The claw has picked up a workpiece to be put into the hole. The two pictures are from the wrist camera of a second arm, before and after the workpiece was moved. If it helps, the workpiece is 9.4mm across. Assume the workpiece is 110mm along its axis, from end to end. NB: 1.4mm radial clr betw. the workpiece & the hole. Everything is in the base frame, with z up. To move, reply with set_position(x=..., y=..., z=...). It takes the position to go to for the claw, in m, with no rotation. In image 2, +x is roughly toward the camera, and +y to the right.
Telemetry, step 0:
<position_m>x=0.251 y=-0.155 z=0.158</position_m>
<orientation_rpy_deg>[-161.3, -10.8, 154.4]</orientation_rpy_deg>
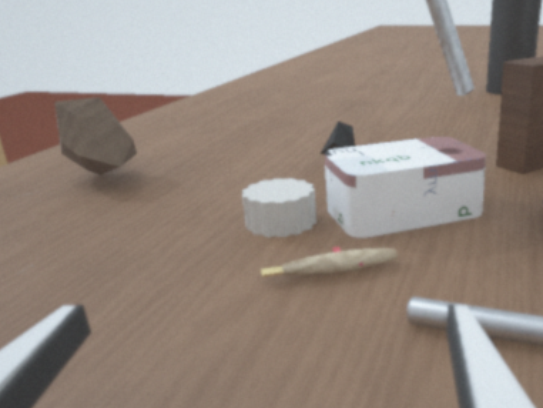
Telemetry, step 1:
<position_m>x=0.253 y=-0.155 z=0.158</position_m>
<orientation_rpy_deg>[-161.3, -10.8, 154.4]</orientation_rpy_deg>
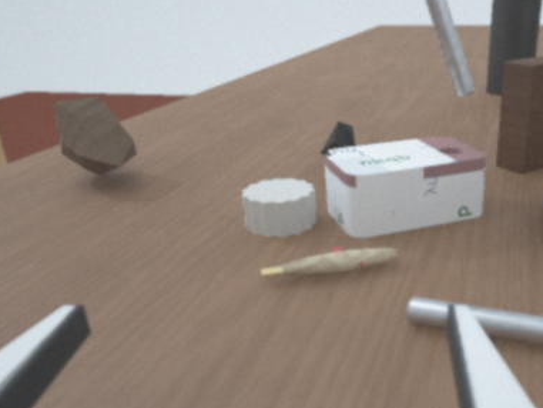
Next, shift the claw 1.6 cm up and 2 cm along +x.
set_position(x=0.273, y=-0.155, z=0.174)
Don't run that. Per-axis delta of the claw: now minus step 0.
x=0.002 y=0.000 z=0.000
